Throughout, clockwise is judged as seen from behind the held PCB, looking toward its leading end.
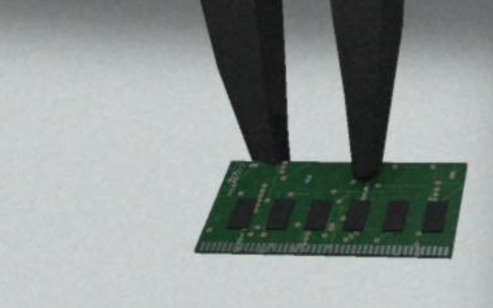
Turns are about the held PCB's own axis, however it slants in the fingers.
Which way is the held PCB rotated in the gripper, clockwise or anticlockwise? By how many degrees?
Anticlockwise, 20°
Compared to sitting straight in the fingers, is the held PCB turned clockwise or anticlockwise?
Anticlockwise
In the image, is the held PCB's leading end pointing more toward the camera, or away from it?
Toward
